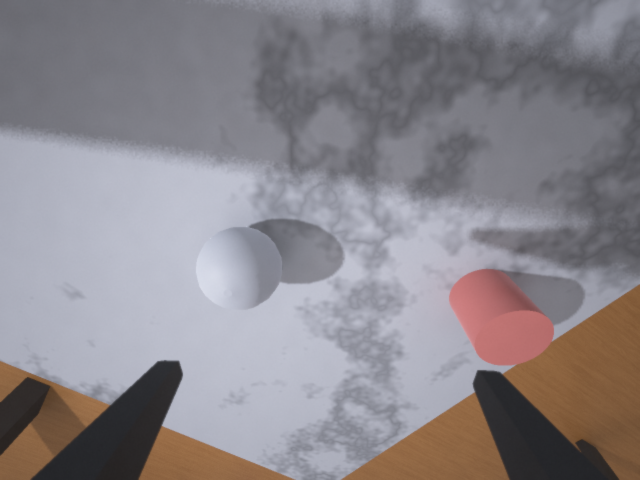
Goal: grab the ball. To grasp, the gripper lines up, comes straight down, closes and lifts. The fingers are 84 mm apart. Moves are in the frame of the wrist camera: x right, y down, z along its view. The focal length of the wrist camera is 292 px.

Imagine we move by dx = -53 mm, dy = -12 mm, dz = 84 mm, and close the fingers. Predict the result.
It slips out of the fingers as they lift.
